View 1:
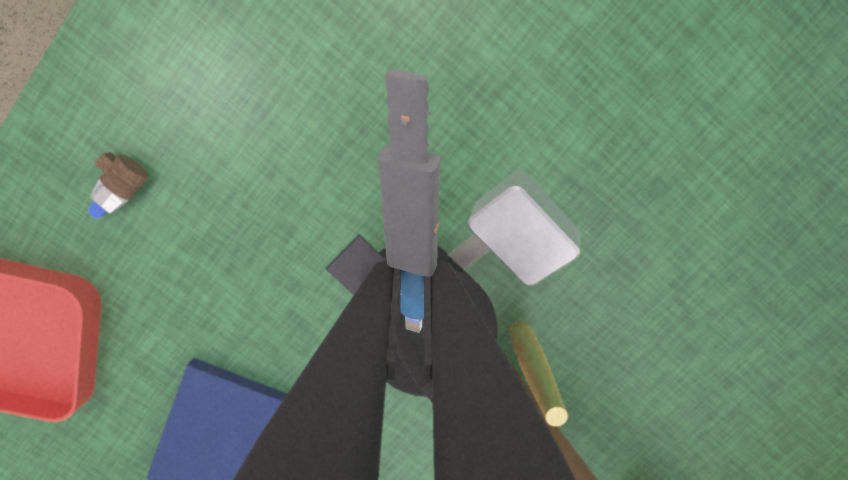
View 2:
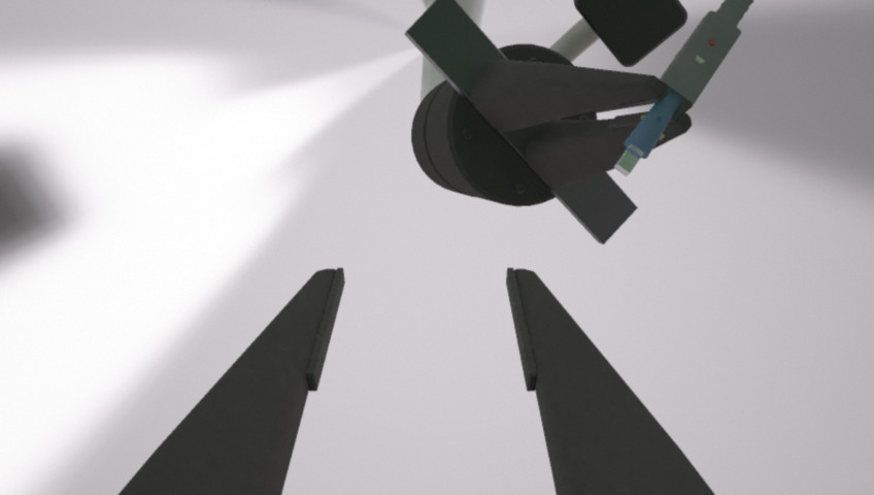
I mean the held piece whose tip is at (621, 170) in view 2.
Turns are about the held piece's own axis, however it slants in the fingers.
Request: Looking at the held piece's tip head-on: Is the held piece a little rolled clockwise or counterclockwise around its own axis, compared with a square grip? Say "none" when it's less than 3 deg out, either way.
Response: Counterclockwise
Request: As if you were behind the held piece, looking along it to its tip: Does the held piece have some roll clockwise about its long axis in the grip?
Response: Yes
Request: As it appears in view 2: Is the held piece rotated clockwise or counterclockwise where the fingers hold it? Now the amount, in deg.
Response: Counterclockwise, 19 deg
